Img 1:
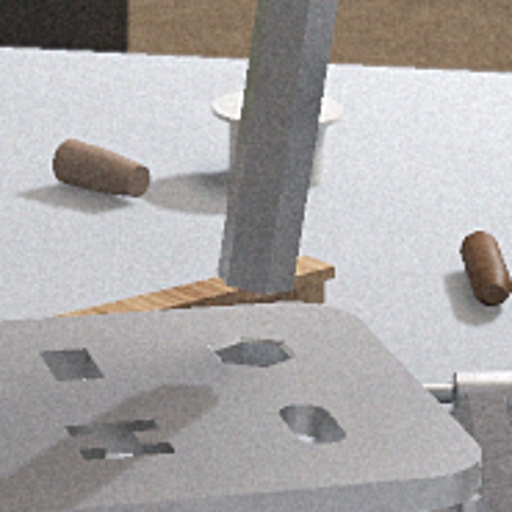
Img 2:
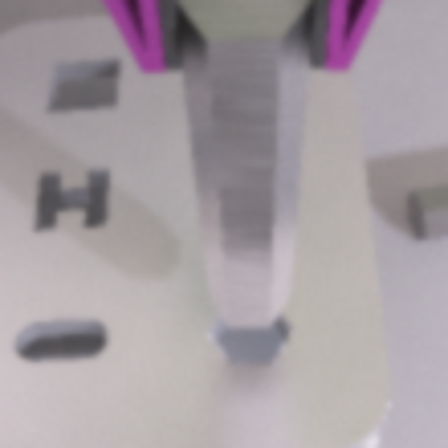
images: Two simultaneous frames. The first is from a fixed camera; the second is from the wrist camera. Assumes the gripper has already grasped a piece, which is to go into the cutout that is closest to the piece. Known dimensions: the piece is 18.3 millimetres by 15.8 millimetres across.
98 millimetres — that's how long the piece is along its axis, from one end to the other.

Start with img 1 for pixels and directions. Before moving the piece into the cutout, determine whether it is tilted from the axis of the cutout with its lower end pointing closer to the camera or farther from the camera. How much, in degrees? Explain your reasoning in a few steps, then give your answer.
If it were straight, the piece would be seen about 71° from end-on
It's seen about 74° from end-on
Its top leans 74 - 71 = 3° farther from the camera, so its lower end points closer to the camera
Answer: closer, 3°

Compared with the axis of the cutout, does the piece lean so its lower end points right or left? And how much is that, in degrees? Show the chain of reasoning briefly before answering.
Lower end at (254, 282)
50 mm back along its center line: (287, 69)
If it were straight, that would be at (260, 68)
The difference has a component of 26.9 px right
At about 4.47 px/mm, that's 26.9 / 4.47 = 6.0 mm
Its top leans asin(6.0 / 50) = 7° that way, so its lower end points left
Answer: left, 7°

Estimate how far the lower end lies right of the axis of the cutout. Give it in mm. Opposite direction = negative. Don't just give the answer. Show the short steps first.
Lower end at (254, 282), cutout at (253, 351)
Gap along the axis ≈ 16.9 mm
Pushed straight in, it lands at (252, 351)
Its miss has a component of 0.4 px left
Scale that way ≈ 4.3 px/mm
Offset = 0.4 / 4.3 = 0.1 mm
Answer: -0.1

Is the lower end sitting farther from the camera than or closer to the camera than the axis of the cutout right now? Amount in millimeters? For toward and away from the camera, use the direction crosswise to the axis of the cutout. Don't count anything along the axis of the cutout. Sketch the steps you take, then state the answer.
Img 1: lower end at (254, 282), cutout at (253, 351)
Img 2: lower end at (249, 294), cutout at (250, 330)
Let g be the gap along the axis, d the offset away from img 1's camera, and s the offset to the right in img 1
s ≈ -0.1 mm
In img 1 it looks 15.9 mm out along the axis: 0.94 g + 0.34 d = 15.9
In img 2 it looks 0.1 mm across the axis (right is positive): 0.96 d - 0.29 s = 0.1
Solving: g = 16.9 mm, d = 0.1 mm
Answer: farther, 0.1 mm
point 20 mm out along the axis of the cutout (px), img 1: (255, 269)
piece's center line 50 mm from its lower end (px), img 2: (247, 179)
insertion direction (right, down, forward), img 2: [-0.01, 0.37, 0.93]
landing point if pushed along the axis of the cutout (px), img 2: (251, 330)
